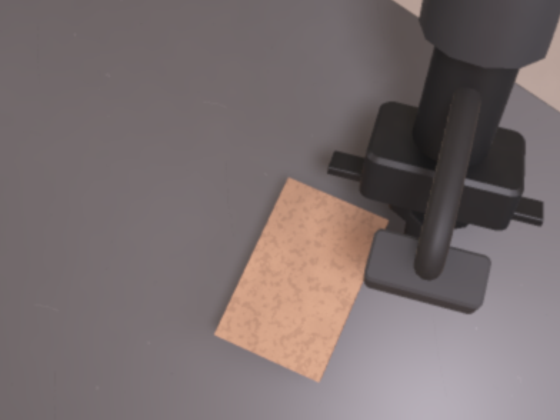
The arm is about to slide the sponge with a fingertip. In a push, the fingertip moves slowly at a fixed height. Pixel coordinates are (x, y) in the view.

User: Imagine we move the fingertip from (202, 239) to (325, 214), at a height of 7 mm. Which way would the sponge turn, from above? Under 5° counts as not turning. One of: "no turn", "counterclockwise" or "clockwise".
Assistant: clockwise

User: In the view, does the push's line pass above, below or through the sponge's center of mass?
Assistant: Above it

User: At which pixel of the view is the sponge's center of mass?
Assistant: (304, 278)
